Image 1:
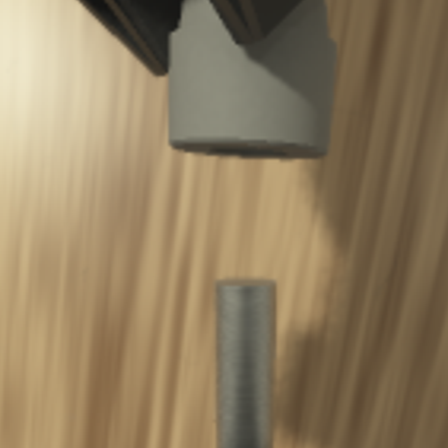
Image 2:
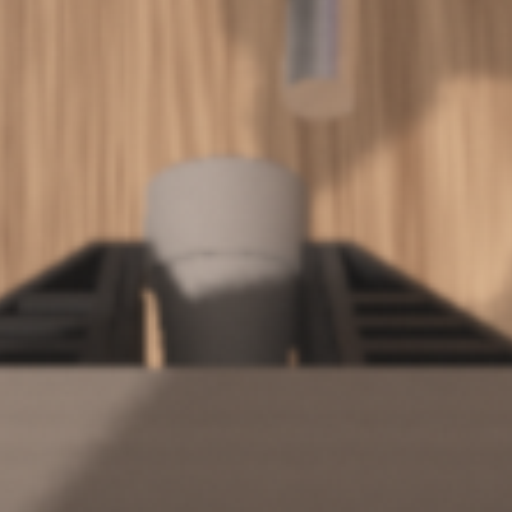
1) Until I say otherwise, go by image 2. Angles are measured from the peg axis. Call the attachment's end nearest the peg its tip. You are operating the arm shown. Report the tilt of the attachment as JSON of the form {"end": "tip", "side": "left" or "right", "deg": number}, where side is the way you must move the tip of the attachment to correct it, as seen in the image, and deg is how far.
{"end": "tip", "side": "right", "deg": 3}
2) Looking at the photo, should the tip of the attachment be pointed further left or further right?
It should be pointed further right.
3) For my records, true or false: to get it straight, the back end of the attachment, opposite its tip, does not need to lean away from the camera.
True
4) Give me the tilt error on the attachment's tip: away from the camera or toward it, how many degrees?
Toward the camera, 5°
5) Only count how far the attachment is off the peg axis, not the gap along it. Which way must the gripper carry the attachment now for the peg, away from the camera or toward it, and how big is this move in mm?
Away from the camera, 4.1 mm.
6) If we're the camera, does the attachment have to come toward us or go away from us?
away from us
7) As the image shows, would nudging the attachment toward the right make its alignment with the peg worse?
No
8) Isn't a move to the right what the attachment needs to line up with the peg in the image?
Yes
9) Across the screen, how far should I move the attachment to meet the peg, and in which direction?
8.1 mm to the right
